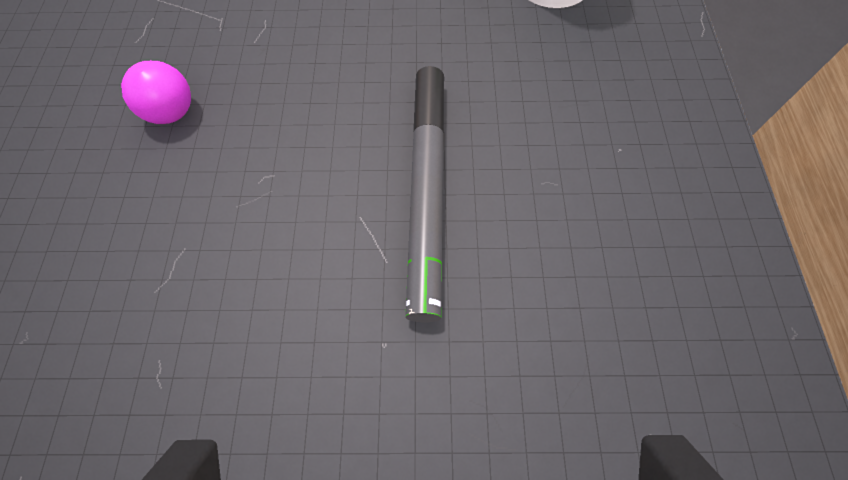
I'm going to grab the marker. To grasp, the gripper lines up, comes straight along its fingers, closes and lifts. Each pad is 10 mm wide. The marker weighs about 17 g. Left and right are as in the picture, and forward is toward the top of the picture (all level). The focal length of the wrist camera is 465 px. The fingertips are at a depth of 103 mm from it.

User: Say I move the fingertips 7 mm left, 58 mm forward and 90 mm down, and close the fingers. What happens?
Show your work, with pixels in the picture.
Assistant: Open fingertips: (309, 316) and (516, 314)
Their height above the table: 6 mm
Way in: clear.
The fingers overlap it by 9 mm from their tips.
Width at the pads: 15 mm
Once gripped, the pads press on it head-on.
Weight: about 17 g
Center of mass: (427, 182)
The pads can hold that.
Answer: It's held firmly, and lifts cleanly.
